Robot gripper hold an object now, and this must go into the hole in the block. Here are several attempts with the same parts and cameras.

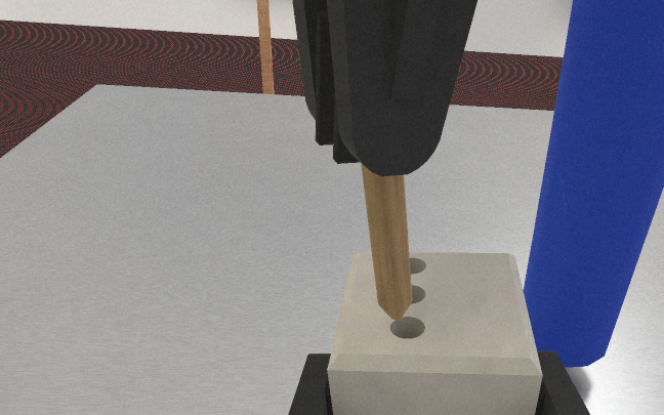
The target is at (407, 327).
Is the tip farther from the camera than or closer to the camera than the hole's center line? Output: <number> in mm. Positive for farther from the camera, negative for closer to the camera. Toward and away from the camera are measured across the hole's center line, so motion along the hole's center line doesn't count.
-1.5
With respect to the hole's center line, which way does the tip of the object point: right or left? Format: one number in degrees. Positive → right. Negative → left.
3
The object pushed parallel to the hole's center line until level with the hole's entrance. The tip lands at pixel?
(396, 333)
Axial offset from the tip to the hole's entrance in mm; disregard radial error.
3.5 mm

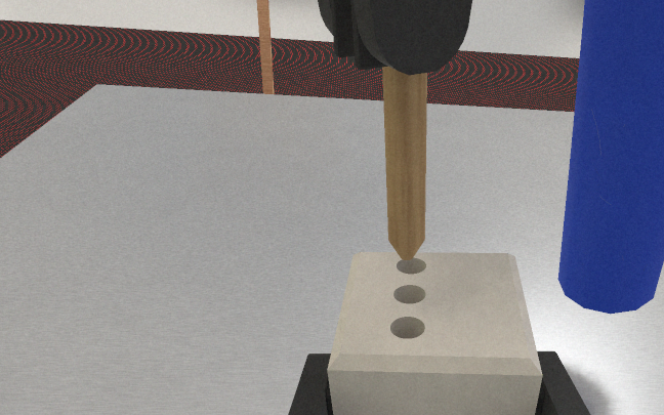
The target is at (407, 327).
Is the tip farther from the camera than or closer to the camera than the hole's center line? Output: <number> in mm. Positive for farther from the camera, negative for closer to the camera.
0.0
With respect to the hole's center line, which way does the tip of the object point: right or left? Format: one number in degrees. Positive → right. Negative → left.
0
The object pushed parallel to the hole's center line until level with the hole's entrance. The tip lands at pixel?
(407, 327)
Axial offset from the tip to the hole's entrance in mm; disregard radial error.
13.1 mm

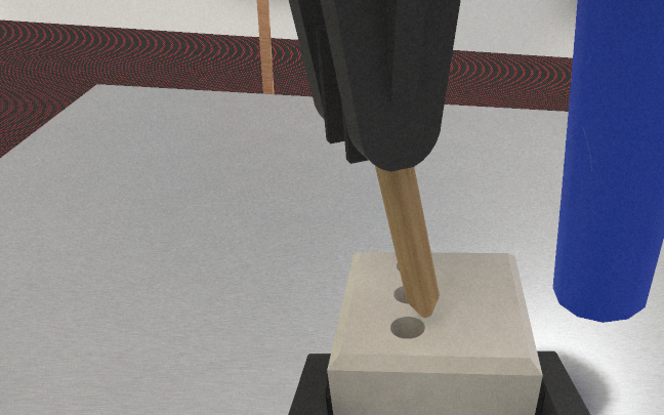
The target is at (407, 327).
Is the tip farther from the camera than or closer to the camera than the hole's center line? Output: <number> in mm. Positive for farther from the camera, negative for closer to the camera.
0.6
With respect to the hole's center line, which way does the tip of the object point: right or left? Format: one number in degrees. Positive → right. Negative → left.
11
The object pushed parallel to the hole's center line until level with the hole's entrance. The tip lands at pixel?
(426, 325)
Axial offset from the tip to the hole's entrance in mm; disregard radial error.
2.2 mm

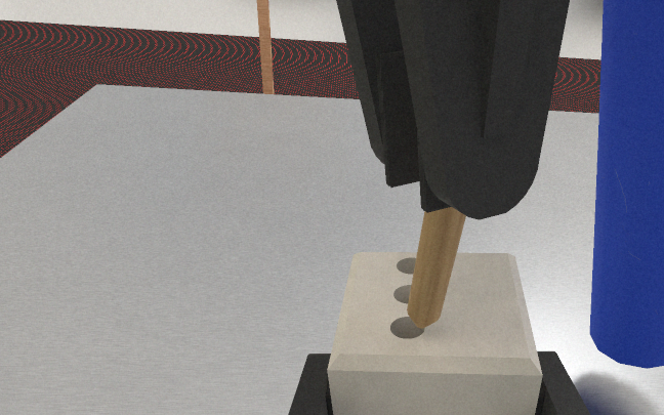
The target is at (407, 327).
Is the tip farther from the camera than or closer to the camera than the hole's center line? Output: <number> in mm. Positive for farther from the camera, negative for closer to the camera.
-0.8
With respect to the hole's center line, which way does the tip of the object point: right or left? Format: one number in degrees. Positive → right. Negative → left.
-7
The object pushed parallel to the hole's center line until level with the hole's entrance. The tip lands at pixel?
(421, 330)
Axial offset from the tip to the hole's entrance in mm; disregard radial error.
1.4 mm

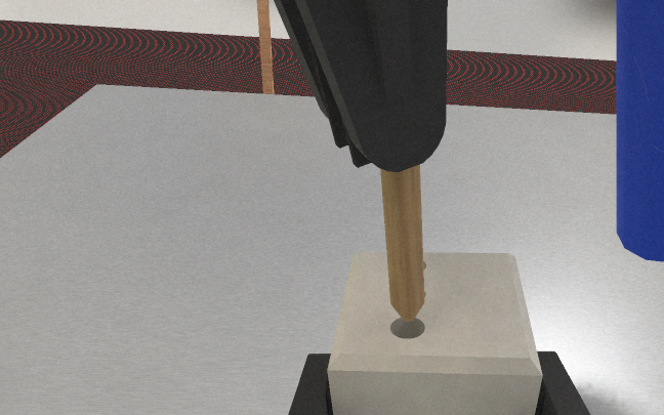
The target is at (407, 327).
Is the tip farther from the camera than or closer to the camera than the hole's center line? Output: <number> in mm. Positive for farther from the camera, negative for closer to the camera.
-1.2
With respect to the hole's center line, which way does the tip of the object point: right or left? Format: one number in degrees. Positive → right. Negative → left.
2
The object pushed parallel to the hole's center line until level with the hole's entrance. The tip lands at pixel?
(408, 332)
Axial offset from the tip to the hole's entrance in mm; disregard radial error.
2.8 mm

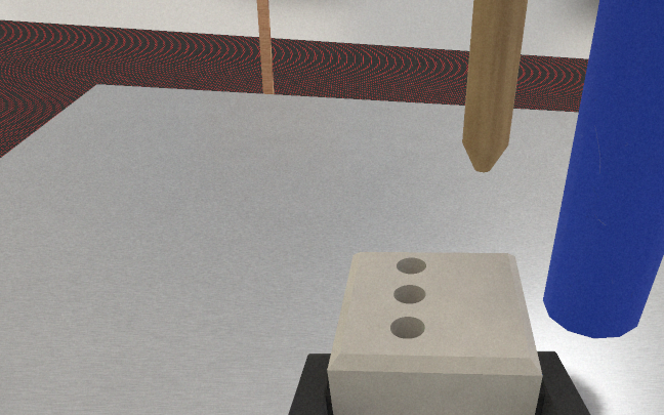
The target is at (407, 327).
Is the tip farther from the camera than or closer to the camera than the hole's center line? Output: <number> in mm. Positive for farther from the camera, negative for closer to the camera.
-5.7
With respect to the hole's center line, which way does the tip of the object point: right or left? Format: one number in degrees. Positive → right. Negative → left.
-2
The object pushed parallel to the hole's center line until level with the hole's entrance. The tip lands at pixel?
(467, 354)
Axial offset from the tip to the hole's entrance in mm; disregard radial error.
28.7 mm

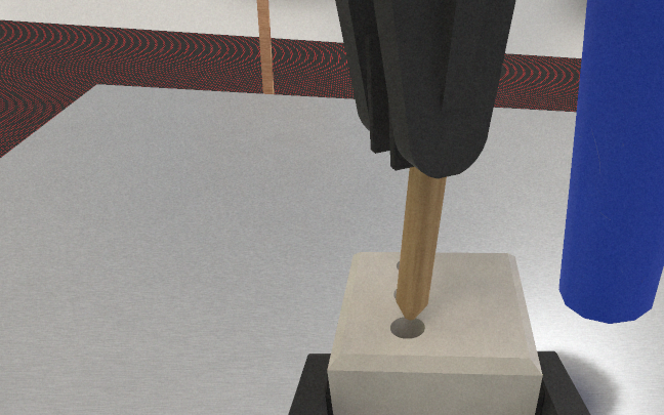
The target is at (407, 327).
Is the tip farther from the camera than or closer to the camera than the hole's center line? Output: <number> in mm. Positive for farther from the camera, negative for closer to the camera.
2.1
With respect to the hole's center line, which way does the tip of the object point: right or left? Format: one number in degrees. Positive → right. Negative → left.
-6
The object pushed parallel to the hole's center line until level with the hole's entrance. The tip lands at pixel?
(410, 319)
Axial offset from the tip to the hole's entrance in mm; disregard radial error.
0.5 mm

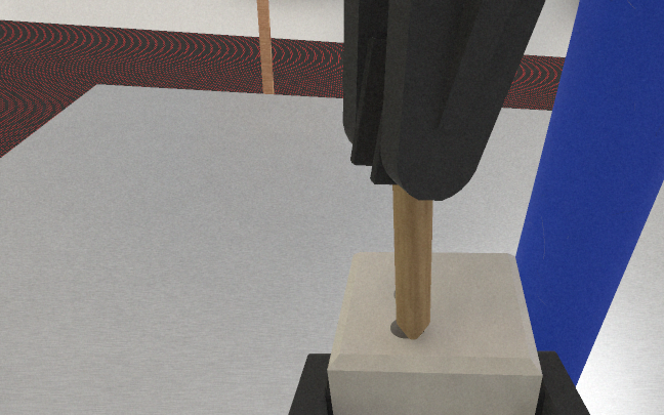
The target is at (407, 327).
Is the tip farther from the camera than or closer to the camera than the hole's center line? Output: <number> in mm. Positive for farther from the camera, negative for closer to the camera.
-2.2
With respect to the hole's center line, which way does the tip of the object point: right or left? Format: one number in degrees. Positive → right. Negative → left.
0
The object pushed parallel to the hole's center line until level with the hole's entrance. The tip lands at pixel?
(413, 336)
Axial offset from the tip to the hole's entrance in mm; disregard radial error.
0.2 mm
